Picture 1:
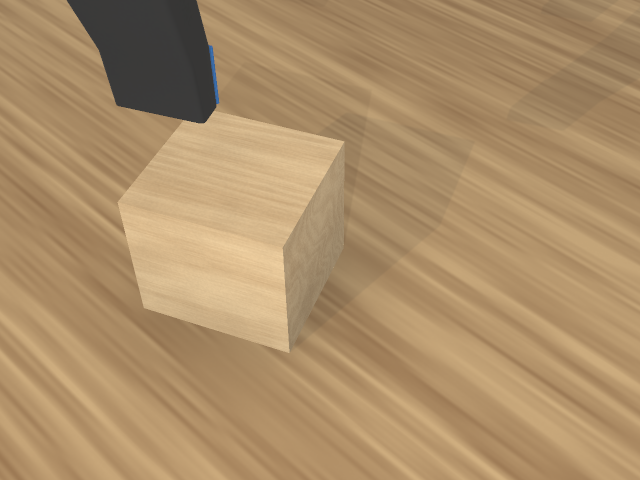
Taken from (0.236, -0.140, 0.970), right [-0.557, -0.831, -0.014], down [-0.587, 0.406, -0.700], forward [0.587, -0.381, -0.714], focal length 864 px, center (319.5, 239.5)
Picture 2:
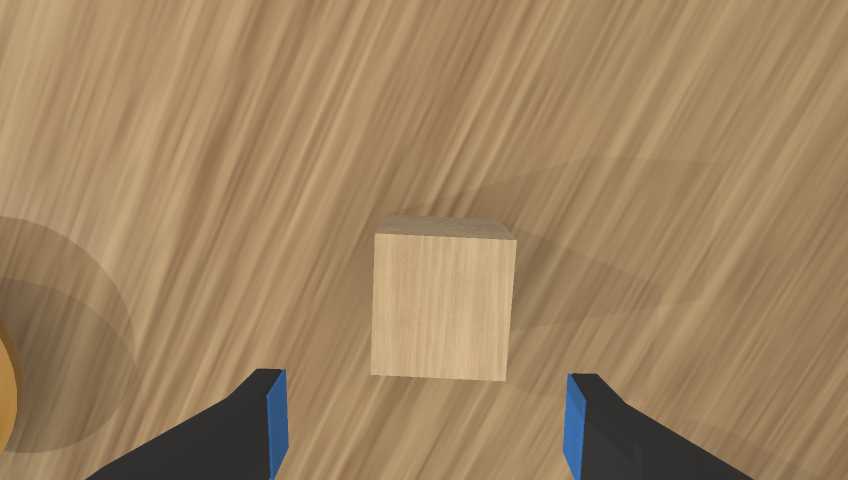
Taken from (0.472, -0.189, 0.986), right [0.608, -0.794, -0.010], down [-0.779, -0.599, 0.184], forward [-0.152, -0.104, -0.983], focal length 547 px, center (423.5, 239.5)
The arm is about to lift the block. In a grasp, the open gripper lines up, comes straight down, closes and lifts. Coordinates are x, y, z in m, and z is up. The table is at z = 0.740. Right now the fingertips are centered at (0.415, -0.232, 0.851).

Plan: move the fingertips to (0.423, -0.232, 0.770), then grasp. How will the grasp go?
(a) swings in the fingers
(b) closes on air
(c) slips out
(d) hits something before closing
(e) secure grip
e
